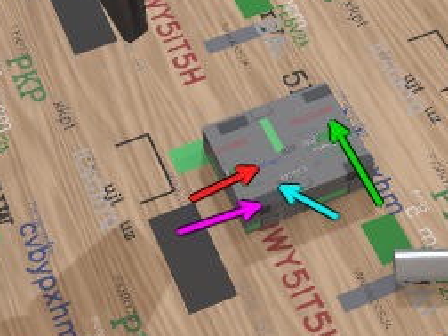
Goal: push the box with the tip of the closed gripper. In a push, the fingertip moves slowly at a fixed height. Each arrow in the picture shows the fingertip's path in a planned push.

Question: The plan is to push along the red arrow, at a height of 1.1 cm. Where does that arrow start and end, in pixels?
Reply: From (192, 198) to (254, 169)

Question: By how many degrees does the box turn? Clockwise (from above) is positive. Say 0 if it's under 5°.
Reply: 0
